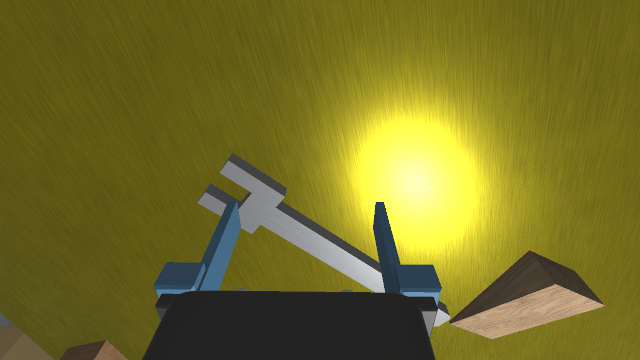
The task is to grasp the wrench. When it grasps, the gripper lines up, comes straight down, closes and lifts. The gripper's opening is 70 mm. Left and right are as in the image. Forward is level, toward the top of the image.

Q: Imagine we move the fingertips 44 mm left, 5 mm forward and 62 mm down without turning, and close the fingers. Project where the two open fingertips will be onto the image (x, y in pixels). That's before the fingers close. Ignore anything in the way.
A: [194, 152] and [297, 152]

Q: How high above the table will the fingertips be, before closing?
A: 8 mm

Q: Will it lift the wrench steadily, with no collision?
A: No.

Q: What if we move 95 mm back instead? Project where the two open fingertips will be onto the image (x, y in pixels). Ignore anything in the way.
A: [257, 327] and [361, 328]

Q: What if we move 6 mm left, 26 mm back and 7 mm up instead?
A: [231, 261] and [360, 262]
